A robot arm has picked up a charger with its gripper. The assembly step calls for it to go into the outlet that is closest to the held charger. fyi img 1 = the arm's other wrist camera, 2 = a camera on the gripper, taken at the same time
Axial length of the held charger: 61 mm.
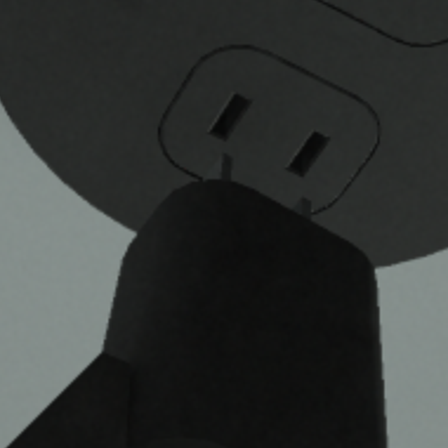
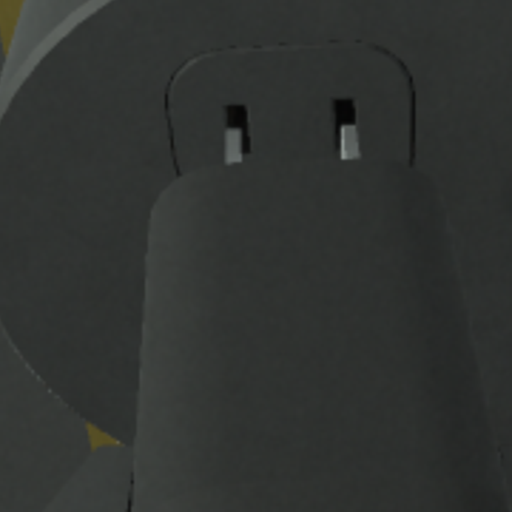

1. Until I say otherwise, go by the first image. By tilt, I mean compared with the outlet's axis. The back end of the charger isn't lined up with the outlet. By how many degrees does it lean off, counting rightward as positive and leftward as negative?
-2°
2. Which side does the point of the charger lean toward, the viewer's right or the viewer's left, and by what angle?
The viewer's right, 2°
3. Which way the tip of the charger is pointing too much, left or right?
It points too much to the right.
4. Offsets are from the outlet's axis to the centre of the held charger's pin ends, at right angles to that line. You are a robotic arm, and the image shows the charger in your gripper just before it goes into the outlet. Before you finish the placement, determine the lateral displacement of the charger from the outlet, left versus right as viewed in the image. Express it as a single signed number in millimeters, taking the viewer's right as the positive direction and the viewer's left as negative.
-2 mm
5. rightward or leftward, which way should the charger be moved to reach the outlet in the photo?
rightward
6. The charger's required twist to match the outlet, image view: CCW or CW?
CCW
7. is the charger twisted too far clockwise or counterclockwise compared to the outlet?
clockwise
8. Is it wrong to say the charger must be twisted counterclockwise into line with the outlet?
No
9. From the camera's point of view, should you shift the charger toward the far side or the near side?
The near side
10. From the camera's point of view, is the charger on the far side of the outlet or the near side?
The far side
